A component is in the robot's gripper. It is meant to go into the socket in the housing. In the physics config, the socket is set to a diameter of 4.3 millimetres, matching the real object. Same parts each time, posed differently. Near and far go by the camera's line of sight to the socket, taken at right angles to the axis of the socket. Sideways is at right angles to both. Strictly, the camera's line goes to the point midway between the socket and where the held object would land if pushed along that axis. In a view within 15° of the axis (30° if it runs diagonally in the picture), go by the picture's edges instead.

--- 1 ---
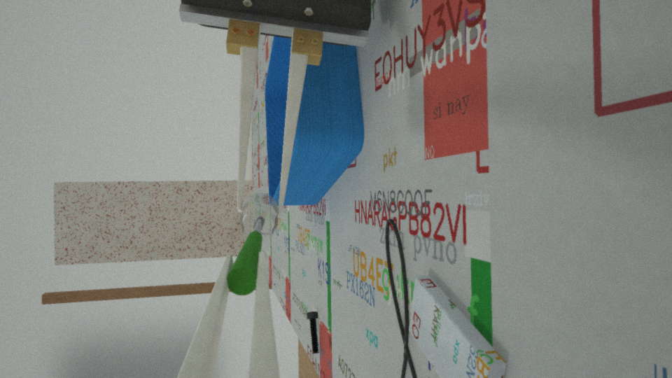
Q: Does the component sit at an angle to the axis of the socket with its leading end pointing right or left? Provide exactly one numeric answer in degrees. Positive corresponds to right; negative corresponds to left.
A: 3.8

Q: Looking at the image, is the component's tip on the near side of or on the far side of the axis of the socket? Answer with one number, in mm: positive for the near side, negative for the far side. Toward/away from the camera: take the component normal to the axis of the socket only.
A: 5
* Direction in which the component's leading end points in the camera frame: [-0.06, -0.26, 0.96]

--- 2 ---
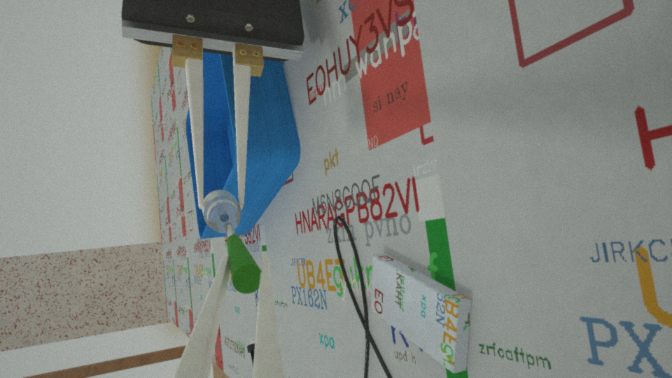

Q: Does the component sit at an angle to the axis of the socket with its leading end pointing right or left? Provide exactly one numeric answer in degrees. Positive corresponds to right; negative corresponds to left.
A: 0.3

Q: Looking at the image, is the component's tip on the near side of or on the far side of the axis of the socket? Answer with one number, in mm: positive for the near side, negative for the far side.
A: 0
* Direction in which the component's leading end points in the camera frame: [-0.33, -0.21, 0.92]

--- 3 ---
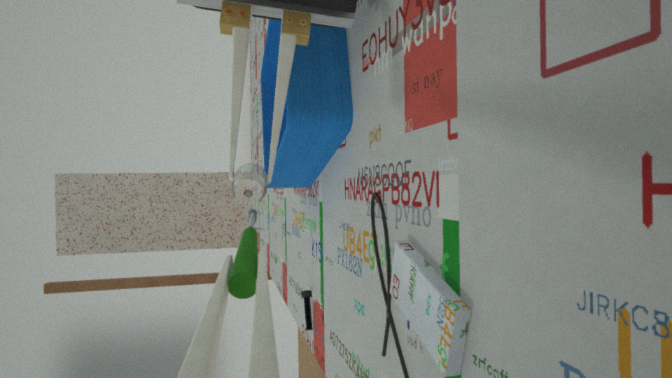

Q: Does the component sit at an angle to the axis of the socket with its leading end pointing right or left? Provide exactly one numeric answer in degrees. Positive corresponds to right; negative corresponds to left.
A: 0.0

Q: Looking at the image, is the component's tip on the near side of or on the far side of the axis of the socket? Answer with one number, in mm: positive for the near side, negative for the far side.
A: 1
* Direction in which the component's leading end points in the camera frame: [-0.12, -0.34, 0.93]

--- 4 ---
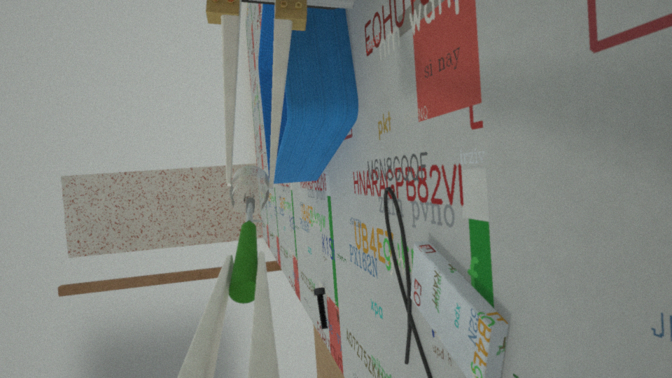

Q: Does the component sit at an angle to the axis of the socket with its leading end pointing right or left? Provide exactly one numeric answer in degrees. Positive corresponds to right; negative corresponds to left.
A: -1.5

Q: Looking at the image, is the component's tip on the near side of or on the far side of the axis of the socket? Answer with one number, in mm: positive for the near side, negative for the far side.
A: 1
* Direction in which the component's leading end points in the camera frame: [-0.13, -0.46, 0.88]

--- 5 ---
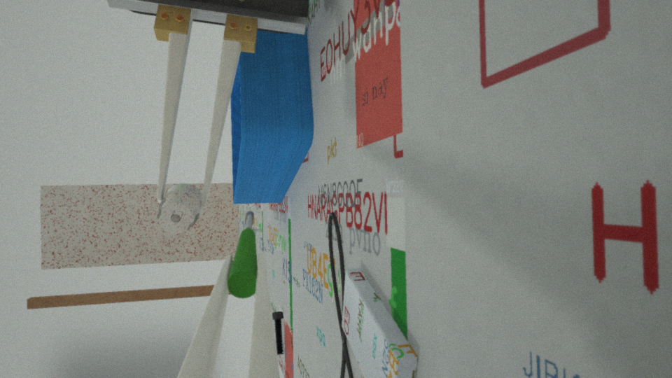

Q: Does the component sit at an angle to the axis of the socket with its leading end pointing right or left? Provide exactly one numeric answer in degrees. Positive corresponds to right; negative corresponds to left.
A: -0.5

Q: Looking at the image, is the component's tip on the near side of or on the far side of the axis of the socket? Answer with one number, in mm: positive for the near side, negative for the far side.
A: 12
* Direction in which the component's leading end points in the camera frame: [-0.14, -0.32, 0.94]

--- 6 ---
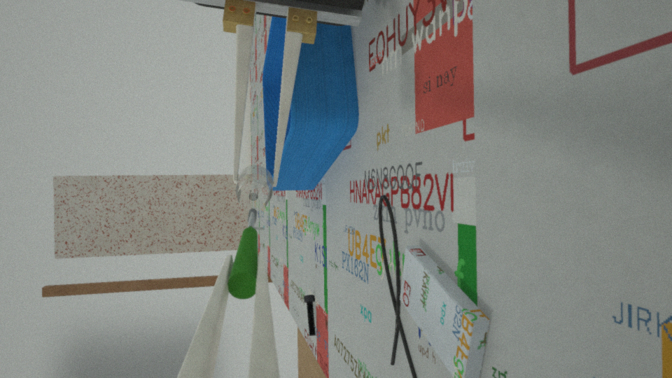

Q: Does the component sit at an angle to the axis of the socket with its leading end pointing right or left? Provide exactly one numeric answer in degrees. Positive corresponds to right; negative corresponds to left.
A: 0.0

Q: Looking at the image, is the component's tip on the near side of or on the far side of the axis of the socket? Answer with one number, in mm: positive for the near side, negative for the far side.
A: -1
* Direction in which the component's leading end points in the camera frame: [-0.12, -0.34, 0.93]
